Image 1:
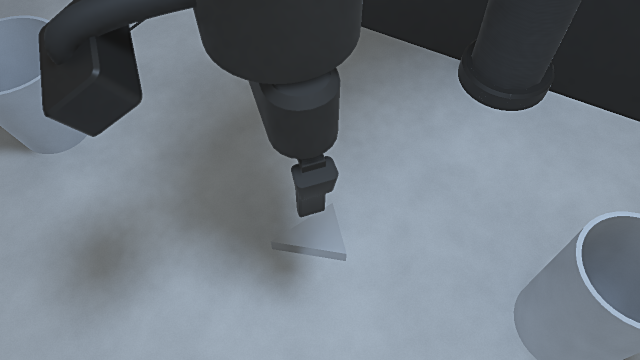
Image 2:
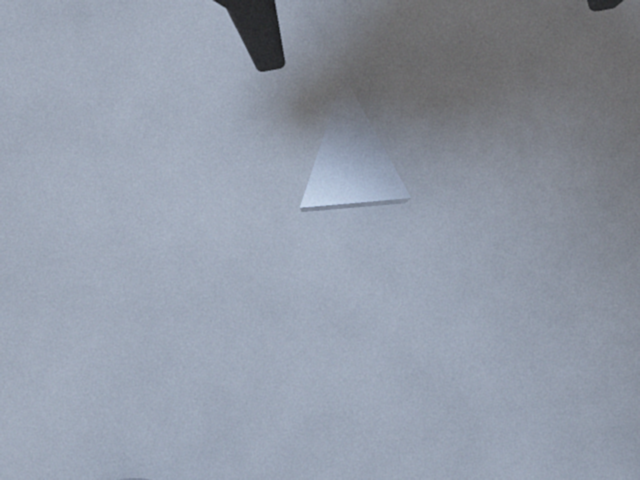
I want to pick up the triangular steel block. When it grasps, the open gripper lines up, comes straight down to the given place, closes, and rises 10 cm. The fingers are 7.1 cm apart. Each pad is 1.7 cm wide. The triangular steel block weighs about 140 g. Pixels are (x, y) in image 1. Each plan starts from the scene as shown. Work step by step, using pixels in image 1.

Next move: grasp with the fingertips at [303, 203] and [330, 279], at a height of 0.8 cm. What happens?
Way in: clear.
The fingers overlap it by 0.6 cm from their tips.
Width at the pads: 3.5 cm
Once gripped, the pads press on it about 25° from head-on.
Weight: about 140 g
Center of mass: [316, 236], 0.1 cm horizontally from the middle of where it's gripped
The pads can hold that.
Answer: It's held firmly, and lifts cleanly.

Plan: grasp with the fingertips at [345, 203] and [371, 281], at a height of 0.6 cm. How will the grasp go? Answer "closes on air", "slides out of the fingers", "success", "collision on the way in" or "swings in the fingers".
Way in: clear.
Between the pads: nothing. They close 0.3 cm to the side of it.
Answer: closes on air
